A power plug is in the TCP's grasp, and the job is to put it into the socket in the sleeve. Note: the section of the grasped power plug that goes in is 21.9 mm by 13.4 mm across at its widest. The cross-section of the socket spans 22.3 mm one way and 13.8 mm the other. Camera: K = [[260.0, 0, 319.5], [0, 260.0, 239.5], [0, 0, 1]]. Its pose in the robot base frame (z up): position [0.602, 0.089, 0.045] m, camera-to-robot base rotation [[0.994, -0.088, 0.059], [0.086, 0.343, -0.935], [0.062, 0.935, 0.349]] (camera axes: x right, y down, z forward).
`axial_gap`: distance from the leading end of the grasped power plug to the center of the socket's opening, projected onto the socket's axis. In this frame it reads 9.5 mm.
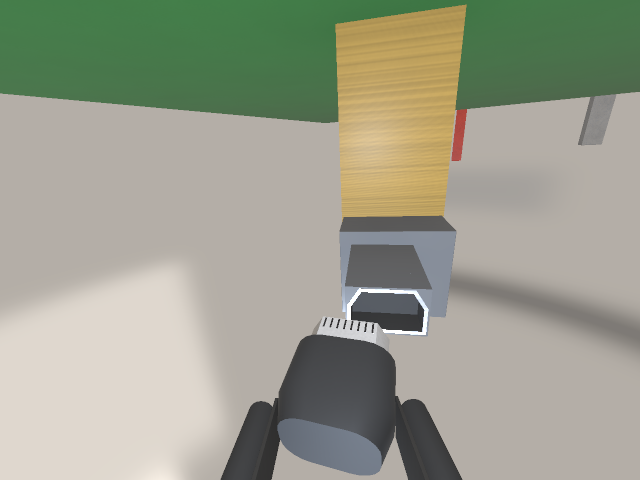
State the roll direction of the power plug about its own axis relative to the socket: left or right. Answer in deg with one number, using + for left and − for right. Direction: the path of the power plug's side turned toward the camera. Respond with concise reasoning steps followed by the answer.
Across its leading end, its midline runs from [314, 331] to [389, 342]
Matched to the socket, that would run from [314, 331] to [389, 342]
So it's rolled about 0°
Answer: 0

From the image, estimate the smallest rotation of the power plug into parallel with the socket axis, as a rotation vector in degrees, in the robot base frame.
[-6, -2, -6]

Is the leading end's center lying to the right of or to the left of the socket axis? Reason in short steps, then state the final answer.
Leading end at [350, 336], socket at [386, 311]
Gap along the axis ≈ 9.5 mm
Pushed straight in, it lands at [352, 316]
Its miss has a component of 34.4 px left
Scale that way ≈ 3.19 px/mm
Offset = 34.4 / 3.19 = 10.8 mm
Answer: left

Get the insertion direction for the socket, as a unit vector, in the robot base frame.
[0.25, -0.97, 0.00]

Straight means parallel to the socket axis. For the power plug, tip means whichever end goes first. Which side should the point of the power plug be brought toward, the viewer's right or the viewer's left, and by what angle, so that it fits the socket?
The viewer's left, 6°

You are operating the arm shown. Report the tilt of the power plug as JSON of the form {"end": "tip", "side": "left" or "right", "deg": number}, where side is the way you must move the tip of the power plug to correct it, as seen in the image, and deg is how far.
{"end": "tip", "side": "left", "deg": 6}

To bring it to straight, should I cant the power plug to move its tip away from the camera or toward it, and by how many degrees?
Tip away from the camera, 6°

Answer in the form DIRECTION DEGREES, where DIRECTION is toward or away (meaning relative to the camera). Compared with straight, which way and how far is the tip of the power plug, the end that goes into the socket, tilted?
toward 6

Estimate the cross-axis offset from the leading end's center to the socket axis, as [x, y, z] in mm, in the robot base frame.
[10.4, 2.7, -2.4]

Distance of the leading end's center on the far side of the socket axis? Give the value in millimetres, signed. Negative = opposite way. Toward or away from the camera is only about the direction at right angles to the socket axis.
+2.2

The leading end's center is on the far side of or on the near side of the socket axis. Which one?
far side

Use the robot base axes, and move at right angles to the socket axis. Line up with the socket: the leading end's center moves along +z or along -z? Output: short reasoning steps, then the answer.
Move right ≈ 10.8 mm, along [0.97, 0.25, -0.01]
Move to the far side ≈ -2.2 mm, along [0.01, 0.00, 1.00]
z: 10.8 × -0.01 + -2.2 × 1.0 = -2.3 mm
Answer: -z

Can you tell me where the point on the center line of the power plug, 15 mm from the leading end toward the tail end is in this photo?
[340, 383]

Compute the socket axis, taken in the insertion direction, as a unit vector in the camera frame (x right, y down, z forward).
[0.17, -0.35, 0.92]

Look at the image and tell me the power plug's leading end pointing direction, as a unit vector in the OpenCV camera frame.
[0.26, -0.45, 0.85]

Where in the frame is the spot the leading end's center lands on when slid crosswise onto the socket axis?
[388, 332]

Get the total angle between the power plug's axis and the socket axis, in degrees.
8
